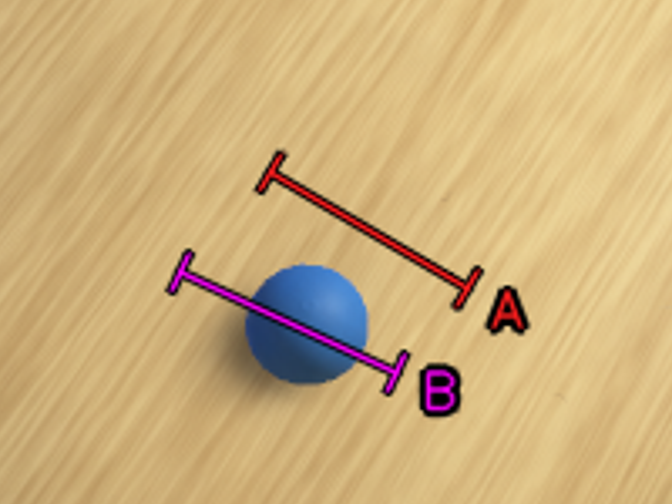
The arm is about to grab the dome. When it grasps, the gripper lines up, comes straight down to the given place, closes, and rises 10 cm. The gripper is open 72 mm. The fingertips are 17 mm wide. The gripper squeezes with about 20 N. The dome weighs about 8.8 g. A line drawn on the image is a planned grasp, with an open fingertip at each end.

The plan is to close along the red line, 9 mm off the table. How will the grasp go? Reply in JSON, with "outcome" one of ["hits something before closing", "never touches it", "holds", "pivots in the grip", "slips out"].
{"outcome": "never touches it"}
